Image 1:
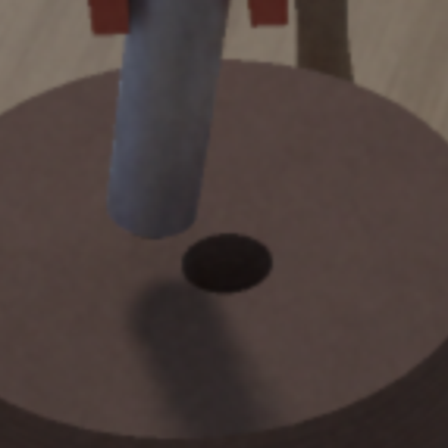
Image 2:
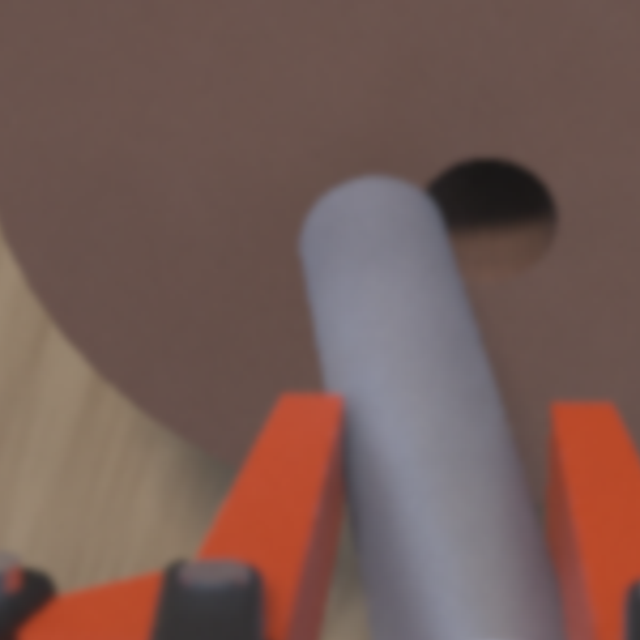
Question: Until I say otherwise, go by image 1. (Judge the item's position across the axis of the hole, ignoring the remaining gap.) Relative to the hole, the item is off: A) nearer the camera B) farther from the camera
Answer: B

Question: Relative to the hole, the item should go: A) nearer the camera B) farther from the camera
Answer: A

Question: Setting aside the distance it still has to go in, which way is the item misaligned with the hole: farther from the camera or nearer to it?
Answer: Farther

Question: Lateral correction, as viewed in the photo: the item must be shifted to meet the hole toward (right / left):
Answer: Right

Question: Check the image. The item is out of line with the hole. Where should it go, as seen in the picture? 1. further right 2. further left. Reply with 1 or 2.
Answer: 1

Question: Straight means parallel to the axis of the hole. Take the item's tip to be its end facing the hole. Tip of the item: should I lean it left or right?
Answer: Right.

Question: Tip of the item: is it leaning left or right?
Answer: Left.
